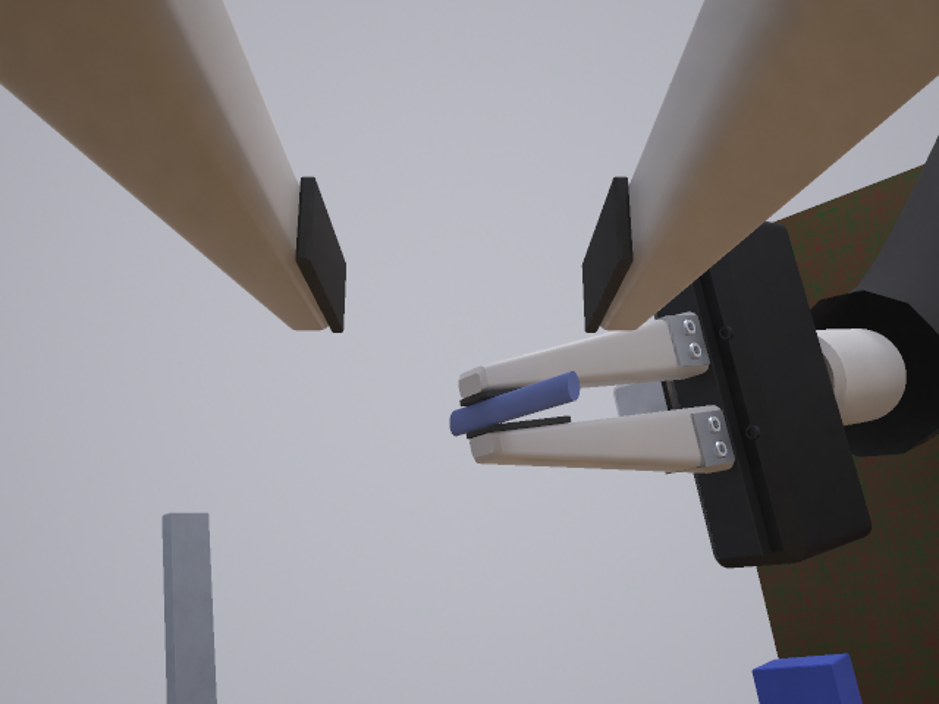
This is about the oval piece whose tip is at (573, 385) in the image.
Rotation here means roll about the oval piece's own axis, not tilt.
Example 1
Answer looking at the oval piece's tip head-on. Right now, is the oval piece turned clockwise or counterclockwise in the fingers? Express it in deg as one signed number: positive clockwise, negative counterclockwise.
17
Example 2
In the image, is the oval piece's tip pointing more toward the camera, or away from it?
toward
